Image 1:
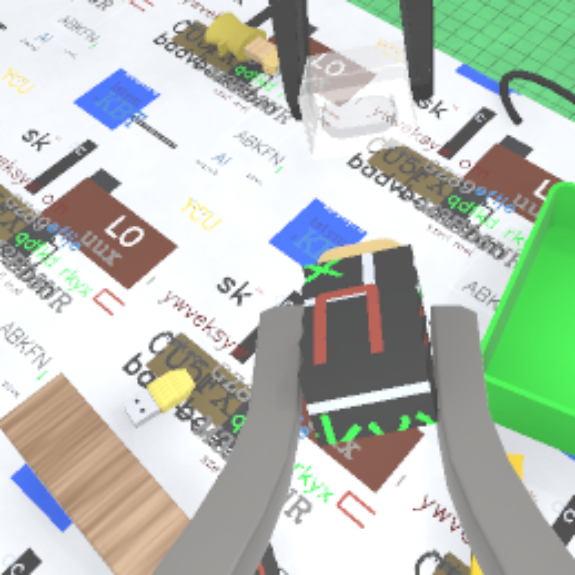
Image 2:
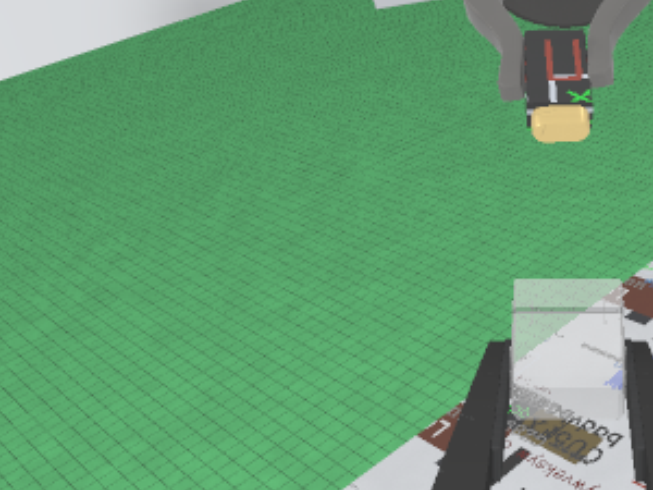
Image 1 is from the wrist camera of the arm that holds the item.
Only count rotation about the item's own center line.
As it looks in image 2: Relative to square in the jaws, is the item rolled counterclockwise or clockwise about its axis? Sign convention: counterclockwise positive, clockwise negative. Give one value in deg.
-12.0
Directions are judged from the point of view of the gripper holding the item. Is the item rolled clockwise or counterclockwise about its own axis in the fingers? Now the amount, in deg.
12.0° counterclockwise
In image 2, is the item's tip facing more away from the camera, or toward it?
toward
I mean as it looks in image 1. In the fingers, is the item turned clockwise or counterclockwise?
counterclockwise
